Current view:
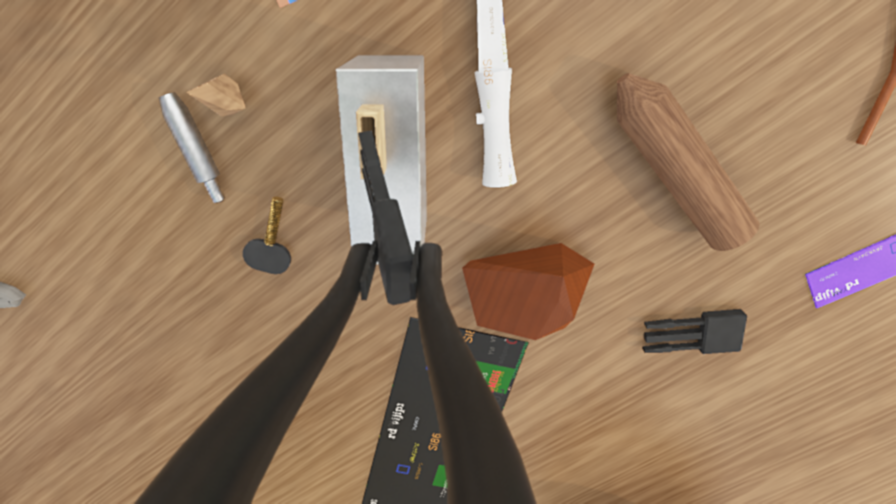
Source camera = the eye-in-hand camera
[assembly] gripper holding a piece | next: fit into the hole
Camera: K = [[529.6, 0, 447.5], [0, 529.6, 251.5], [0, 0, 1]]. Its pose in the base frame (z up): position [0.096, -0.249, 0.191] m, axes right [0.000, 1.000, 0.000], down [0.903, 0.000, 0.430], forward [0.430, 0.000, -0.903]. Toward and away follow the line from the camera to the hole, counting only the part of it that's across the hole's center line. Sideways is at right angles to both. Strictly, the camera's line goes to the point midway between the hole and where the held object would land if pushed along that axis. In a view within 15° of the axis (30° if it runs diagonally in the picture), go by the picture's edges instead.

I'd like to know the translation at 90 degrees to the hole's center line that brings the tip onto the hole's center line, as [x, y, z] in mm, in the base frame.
[-0.1, 0.1, 0.0]
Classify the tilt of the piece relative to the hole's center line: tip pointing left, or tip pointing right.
left
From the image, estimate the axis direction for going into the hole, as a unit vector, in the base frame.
[0.00, 0.00, -1.00]
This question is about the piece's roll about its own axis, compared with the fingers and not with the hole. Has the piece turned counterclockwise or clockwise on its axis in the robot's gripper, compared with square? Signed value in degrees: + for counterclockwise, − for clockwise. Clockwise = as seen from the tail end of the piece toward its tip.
-4
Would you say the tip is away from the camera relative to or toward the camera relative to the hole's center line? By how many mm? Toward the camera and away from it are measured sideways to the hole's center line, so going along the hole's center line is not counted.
away, 0.1 mm
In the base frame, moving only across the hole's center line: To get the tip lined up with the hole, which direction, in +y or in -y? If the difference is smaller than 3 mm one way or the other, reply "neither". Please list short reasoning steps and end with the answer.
Move right ≈ 0.0 mm, along [0.51, 0.86, 0.00]
Move away from the camera ≈ -0.1 mm, along [0.86, -0.51, 0.00]
y: 0.0 × 0.86 + -0.1 × -0.51 = 0.1 mm
Final answer: neither
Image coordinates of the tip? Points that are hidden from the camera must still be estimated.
[366, 152]
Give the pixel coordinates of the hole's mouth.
[369, 147]
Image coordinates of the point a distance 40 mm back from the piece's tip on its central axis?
[394, 260]
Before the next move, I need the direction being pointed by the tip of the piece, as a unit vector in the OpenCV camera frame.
[-0.26, -0.80, 0.53]
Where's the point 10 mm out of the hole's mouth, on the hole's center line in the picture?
[364, 155]
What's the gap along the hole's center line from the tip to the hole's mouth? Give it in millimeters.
5.7 mm
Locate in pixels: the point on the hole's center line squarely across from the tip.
[366, 151]
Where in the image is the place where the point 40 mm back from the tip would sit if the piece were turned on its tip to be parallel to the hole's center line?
[342, 197]
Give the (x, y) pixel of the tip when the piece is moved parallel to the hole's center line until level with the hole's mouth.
[369, 147]
